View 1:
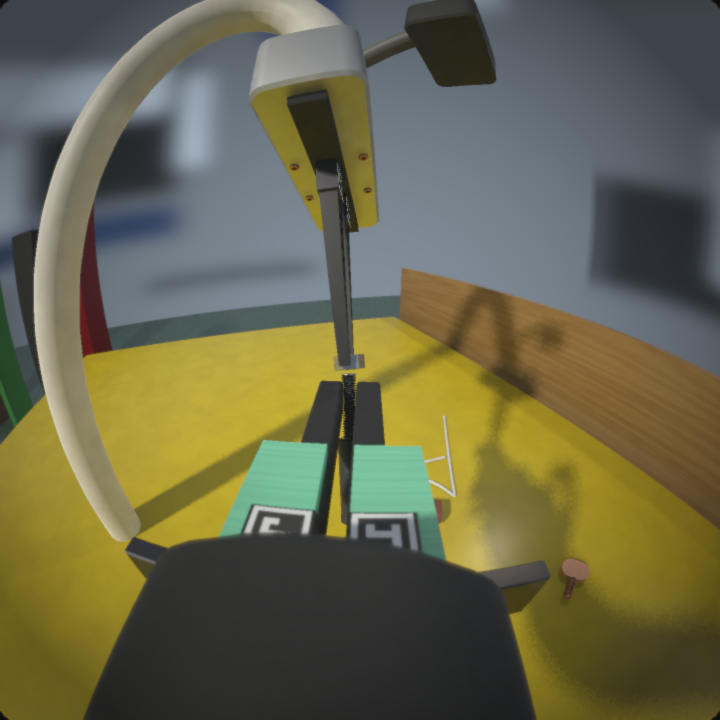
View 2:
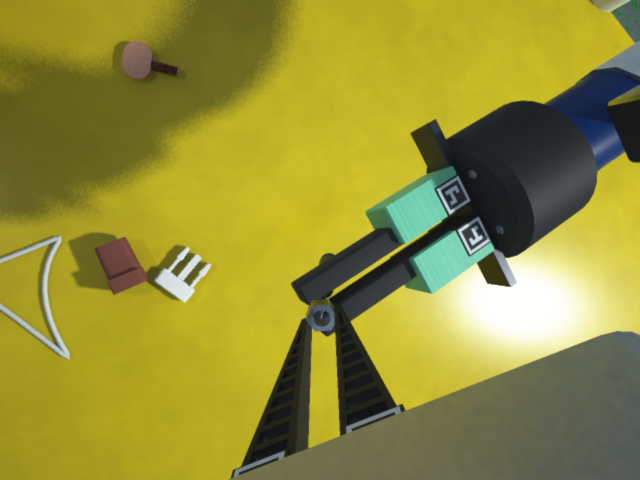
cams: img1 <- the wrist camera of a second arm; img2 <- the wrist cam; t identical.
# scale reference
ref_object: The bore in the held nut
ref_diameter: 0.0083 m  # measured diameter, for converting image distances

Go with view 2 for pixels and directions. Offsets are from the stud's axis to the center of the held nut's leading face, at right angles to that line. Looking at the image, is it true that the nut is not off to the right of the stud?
No
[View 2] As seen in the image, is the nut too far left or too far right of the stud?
Too far right
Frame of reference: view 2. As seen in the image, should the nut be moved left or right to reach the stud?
Left
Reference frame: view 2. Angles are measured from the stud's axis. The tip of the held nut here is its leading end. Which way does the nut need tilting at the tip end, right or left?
Right
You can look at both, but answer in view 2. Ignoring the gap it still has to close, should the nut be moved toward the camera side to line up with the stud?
No
